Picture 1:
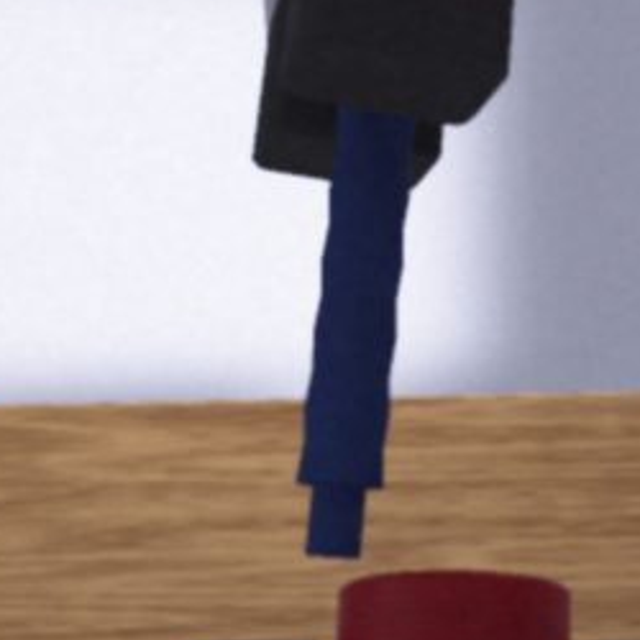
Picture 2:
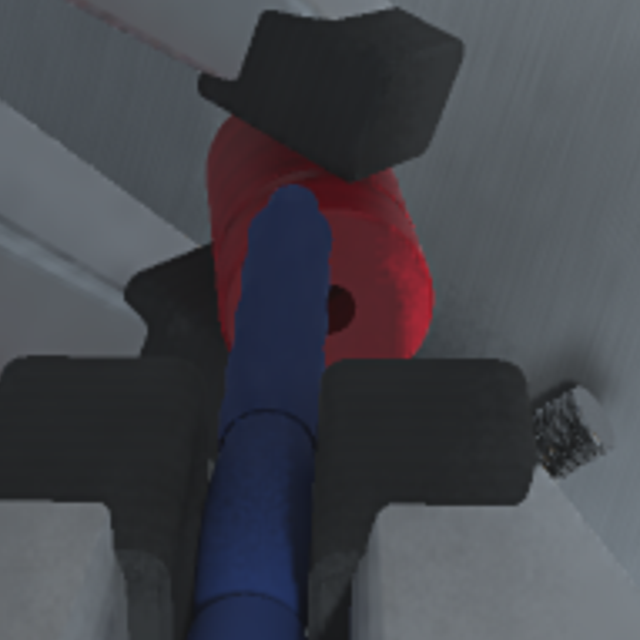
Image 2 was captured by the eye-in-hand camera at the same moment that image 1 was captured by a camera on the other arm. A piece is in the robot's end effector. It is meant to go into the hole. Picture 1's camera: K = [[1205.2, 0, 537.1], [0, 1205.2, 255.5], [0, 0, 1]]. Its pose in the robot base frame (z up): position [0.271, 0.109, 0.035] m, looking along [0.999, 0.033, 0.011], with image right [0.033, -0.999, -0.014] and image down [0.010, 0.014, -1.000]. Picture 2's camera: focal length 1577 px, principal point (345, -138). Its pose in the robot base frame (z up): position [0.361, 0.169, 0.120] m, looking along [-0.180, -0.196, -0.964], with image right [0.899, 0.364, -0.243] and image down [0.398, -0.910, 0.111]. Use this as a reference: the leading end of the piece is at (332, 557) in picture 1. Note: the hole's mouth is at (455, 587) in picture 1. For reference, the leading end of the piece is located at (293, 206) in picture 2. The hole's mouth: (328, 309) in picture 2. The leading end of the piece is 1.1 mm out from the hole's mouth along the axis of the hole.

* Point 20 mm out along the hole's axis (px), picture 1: (462, 312)
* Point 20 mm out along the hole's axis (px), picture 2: (368, 486)
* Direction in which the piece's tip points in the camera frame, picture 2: [0.02, -0.27, 0.96]
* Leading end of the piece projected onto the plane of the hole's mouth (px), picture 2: (291, 199)
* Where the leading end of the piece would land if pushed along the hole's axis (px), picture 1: (331, 574)
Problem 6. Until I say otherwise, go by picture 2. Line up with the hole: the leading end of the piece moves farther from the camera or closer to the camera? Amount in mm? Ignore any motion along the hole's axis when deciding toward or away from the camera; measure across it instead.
Farther, 9.3 mm
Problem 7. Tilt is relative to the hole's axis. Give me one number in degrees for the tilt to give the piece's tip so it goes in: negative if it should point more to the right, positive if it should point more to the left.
+8°
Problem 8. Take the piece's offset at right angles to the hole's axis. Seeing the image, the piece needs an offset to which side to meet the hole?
The right
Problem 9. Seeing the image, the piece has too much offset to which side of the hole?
The left
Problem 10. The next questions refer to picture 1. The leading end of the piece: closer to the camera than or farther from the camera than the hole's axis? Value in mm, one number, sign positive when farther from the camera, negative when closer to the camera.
-4.5
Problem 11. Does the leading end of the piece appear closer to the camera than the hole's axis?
Yes
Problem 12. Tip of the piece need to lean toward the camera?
Yes
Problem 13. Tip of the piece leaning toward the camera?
No
